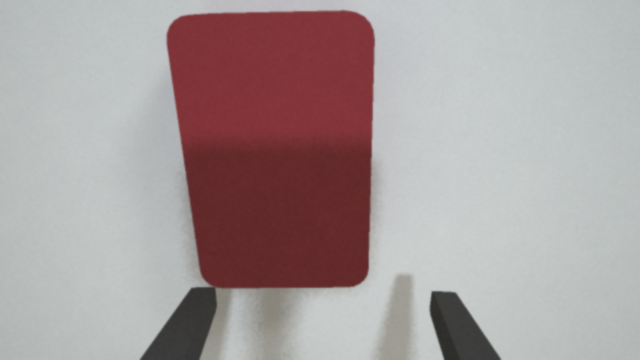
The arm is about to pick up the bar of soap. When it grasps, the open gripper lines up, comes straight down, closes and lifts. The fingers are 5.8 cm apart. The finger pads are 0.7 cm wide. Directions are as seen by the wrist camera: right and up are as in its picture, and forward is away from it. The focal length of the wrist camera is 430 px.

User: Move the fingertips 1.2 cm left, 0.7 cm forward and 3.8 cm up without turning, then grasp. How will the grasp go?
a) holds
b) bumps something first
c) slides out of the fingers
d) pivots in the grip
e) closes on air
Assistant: a

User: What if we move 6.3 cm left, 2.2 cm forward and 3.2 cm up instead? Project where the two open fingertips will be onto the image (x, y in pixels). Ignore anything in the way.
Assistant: (38, 179) and (217, 182)

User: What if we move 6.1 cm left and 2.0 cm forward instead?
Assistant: (40, 279) and (222, 282)

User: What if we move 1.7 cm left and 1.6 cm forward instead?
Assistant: (173, 281) and (361, 285)
